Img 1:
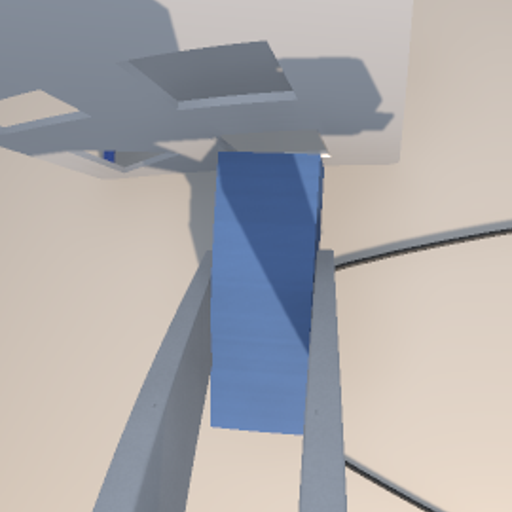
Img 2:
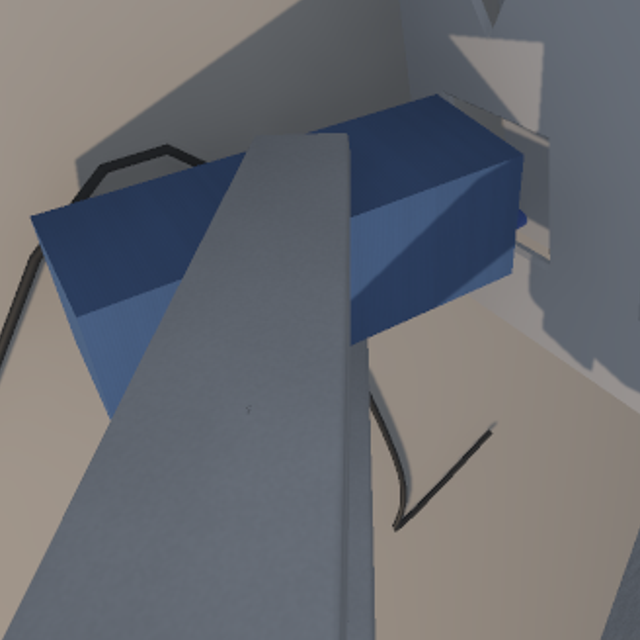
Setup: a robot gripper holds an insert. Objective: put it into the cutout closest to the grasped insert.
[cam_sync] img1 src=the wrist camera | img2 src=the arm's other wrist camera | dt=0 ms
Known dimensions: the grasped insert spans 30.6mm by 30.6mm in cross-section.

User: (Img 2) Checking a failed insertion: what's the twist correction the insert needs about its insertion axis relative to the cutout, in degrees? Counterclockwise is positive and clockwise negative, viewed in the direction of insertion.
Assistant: 5.5°

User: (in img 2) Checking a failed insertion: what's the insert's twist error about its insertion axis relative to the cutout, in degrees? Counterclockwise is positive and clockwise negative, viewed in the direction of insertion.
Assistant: -5.5°

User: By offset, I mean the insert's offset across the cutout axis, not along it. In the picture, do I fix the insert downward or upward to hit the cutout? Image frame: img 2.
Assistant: Fix it downward in the picture.

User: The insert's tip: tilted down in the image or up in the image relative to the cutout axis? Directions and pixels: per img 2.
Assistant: Down

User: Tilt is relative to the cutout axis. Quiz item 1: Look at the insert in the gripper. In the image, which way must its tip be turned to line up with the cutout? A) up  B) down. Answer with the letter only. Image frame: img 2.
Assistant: A
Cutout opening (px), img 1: (274, 147)
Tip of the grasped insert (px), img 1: (275, 160)
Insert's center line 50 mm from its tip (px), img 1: (267, 312)
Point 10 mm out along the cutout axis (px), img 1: (273, 177)
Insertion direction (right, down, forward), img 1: [0.00, -1.00, -0.02]
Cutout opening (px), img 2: (495, 180)
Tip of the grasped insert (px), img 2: (474, 183)
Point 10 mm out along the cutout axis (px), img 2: (461, 198)
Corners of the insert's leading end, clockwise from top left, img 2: (436, 93), (524, 154), (512, 273), (434, 206)
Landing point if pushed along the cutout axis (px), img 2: (487, 176)
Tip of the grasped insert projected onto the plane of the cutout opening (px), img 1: (276, 149)
